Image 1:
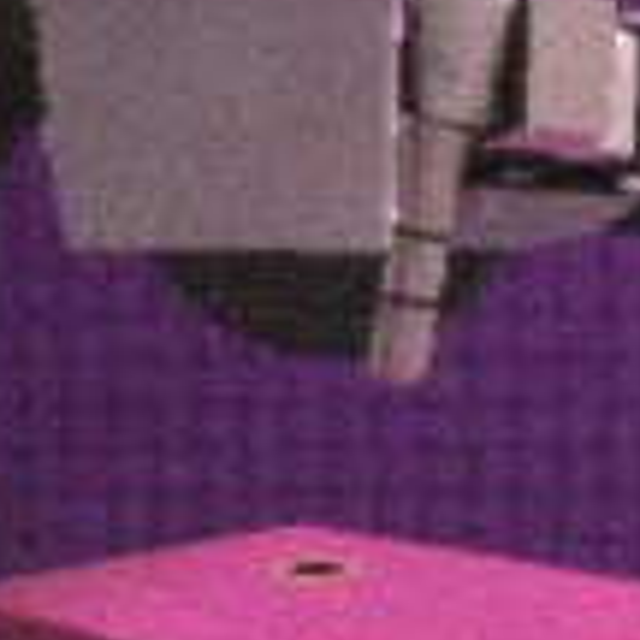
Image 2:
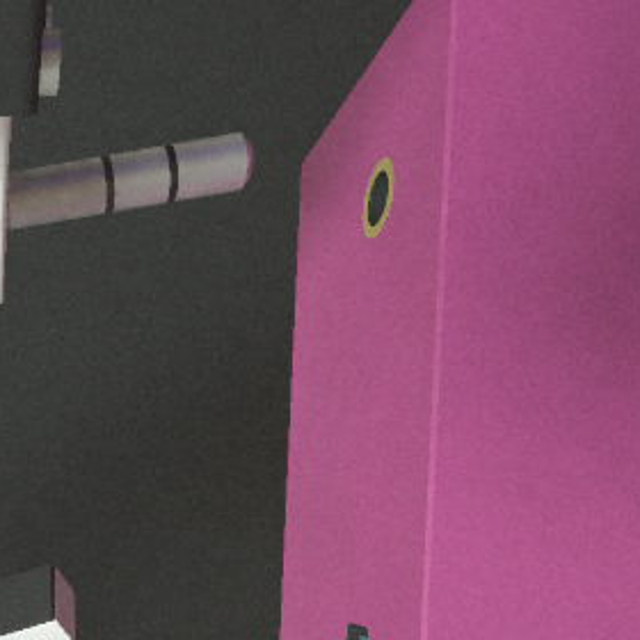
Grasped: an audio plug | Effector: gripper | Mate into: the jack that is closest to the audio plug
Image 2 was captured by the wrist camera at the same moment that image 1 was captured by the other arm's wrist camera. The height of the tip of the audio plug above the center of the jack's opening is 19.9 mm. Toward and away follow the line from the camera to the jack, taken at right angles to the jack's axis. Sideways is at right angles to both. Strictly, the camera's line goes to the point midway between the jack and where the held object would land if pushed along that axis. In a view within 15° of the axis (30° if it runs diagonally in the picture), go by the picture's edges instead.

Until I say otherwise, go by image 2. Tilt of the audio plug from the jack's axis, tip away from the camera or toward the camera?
Away
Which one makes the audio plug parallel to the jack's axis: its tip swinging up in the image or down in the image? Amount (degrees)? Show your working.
Tip at (246, 160)
20 mm back along its center line: (80, 189)
If it were straight, that would be at (78, 163)
The difference has a component of 26.2 px down in the image
At about 9.04 px/mm, that's 26.2 / 9.04 = 2.9 mm
Its back end leans asin(2.9 / 20) = 8° that way, so its tip points up in the image
=> Down, 8 deg
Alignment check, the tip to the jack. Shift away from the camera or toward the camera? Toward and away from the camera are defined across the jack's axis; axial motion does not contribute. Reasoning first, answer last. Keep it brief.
Image 2: tip at (246, 160), jack at (377, 198)
Image 1: tip at (394, 380), jack at (315, 568)
Let g be the gap along the axis, d the offset away from image 2's camera, and s the offset downward in image 2
s ≈ -4.6 mm
In image 2 it looks 15.0 mm out along the axis: 0.94 g + 0.33 d + 0.01 s = 15.0
In image 1 it looks 9.1 mm across the axis (right is positive): -0.93 d + 0.36 s = 9.1
Solving: g = 20.1 mm, d = -11.6 mm
=> Away
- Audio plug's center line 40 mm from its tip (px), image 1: (456, 31)
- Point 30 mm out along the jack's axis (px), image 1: (312, 294)
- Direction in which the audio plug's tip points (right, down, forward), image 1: [-0.16, 0.94, 0.29]
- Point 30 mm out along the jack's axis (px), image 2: (147, 201)
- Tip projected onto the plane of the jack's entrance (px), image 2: (422, 157)
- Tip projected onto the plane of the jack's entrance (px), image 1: (394, 553)
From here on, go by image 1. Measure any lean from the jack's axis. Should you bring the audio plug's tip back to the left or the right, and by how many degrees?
The right, 10°
